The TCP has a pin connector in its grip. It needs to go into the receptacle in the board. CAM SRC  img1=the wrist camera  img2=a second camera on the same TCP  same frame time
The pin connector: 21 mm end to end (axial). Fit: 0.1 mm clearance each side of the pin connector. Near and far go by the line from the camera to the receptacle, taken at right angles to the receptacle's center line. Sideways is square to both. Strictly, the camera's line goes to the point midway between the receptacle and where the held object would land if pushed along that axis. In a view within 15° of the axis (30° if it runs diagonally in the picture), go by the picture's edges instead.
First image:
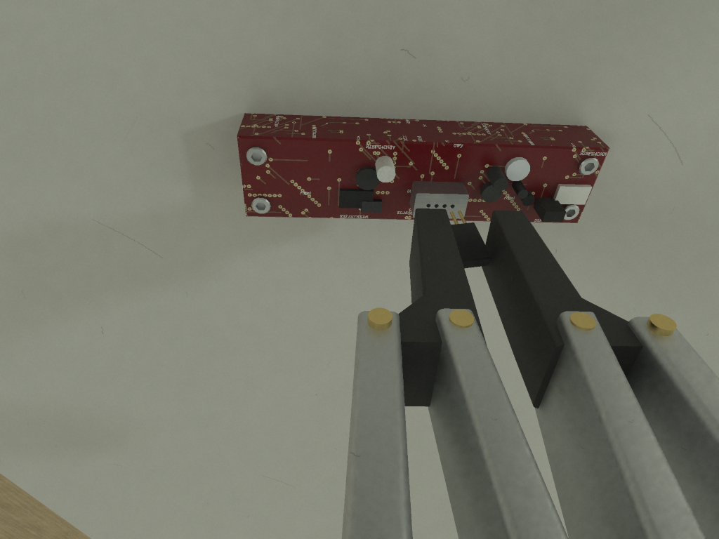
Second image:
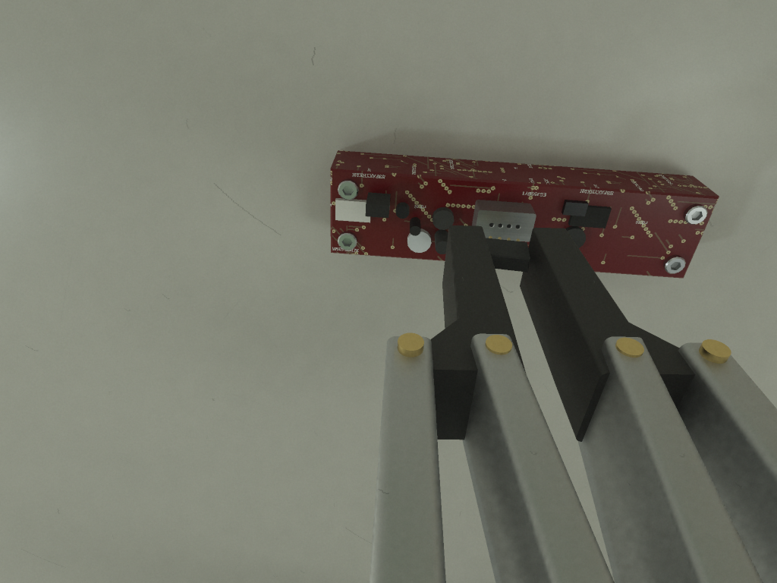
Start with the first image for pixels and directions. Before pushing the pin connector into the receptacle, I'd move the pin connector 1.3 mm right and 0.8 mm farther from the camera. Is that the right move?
Not yet. That move goes the wrong way. Swing the pin connector's rear end 4 degrees left and 12 degrees closer to the camera, pivoting on its tip. Shift the pin connector 1.3 mm left and 0.8 mm farther from the camera. Then guide it straight in.
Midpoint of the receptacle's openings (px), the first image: (440, 206)
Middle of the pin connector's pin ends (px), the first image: (447, 212)
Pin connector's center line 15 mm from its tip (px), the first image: (463, 249)
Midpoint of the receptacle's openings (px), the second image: (504, 226)
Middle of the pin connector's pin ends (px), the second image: (504, 238)
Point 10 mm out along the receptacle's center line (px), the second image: (510, 242)
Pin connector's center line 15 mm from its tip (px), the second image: (505, 255)
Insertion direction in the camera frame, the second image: [0.04, -0.54, 0.84]
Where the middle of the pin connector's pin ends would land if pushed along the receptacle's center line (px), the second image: (501, 229)
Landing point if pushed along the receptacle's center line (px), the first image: (443, 202)
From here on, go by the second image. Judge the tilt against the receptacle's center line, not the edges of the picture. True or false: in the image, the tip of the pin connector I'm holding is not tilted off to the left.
True
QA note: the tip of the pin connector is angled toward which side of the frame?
Right
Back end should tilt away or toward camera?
away
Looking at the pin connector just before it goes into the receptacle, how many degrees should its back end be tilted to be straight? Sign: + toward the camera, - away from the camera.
-12°
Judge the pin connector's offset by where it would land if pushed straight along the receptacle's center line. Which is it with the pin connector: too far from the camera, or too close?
Too far from the camera, 0.8 mm.
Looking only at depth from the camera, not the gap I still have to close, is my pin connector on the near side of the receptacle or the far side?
It's on the far side.
